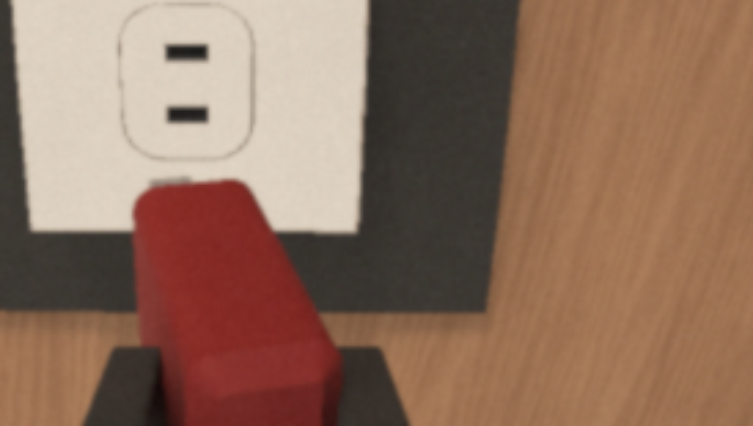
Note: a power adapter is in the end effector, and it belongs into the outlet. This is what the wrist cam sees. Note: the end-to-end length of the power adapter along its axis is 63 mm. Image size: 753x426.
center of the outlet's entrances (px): [186, 84]
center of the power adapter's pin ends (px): [170, 218]
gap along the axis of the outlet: 49.5 mm
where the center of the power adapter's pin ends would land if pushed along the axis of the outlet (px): [187, 105]

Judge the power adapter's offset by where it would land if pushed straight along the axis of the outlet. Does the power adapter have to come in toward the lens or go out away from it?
in

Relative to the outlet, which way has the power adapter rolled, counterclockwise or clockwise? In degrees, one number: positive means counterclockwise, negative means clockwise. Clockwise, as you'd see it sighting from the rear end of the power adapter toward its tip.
0.2

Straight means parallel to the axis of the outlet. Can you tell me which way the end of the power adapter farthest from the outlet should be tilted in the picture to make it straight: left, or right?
Left

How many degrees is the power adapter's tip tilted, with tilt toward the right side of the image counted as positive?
-12.9°

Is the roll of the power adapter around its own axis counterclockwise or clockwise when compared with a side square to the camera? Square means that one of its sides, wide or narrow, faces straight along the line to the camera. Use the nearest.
clockwise
